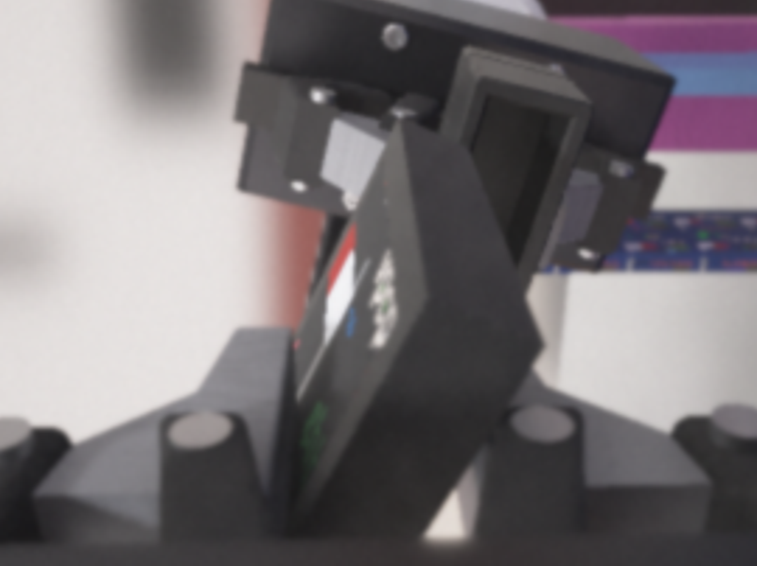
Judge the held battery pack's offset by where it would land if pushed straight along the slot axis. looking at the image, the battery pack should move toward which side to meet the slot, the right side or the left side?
the right side

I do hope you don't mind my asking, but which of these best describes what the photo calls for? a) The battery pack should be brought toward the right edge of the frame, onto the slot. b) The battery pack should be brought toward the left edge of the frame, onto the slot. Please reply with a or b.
a

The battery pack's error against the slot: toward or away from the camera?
Toward

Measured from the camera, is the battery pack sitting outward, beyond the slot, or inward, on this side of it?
Inward

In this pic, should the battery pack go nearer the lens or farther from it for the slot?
Farther

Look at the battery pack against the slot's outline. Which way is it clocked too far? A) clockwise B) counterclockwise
A

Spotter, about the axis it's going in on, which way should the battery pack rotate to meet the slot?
Counterclockwise

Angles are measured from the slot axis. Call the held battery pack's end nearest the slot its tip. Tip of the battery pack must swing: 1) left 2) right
2

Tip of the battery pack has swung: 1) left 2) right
1

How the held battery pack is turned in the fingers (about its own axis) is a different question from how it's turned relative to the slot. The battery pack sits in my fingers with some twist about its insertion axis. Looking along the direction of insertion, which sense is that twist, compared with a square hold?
Clockwise
